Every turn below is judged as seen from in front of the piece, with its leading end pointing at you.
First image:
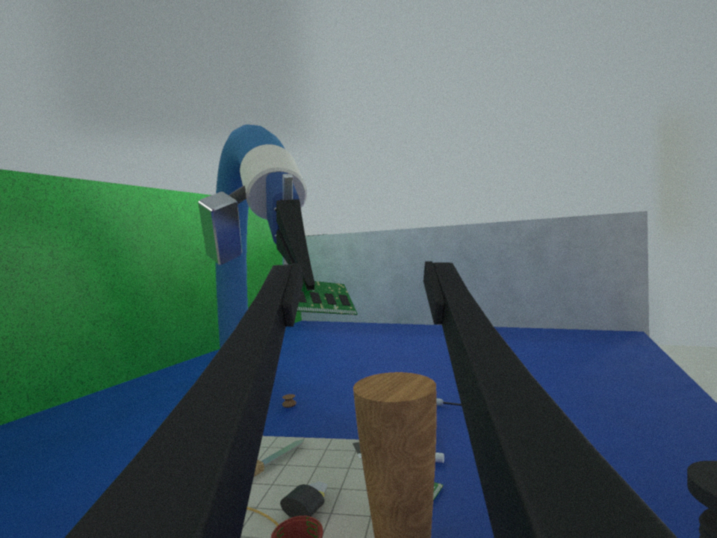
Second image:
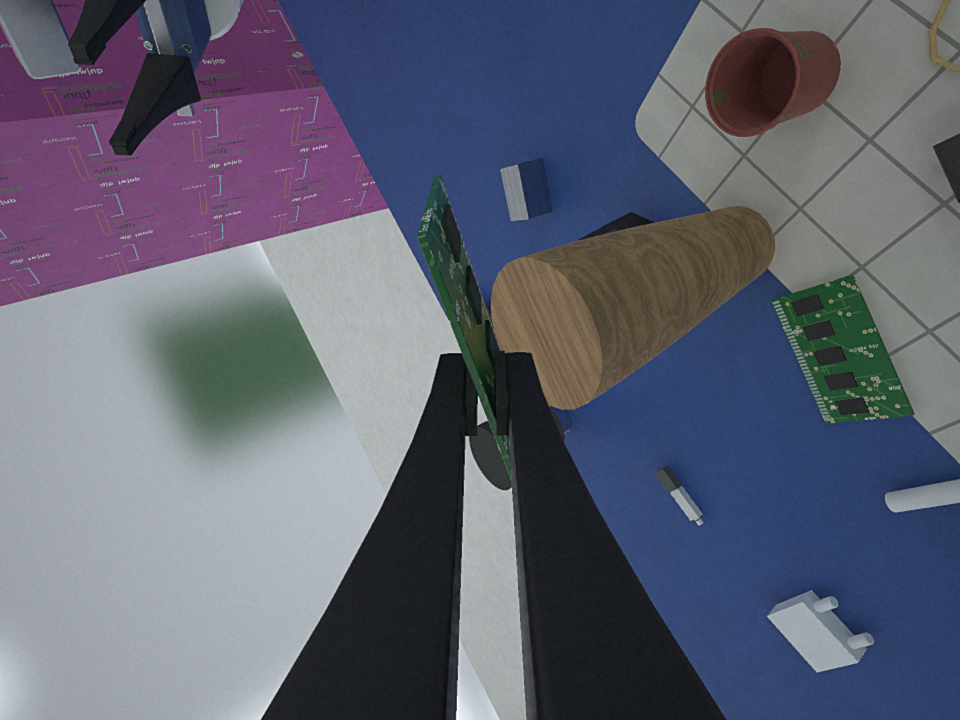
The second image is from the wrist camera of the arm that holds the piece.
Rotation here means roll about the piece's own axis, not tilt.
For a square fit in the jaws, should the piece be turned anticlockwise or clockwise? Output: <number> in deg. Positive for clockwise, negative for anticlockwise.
-16
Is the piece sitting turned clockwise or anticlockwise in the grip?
Clockwise
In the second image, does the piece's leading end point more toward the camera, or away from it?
Away
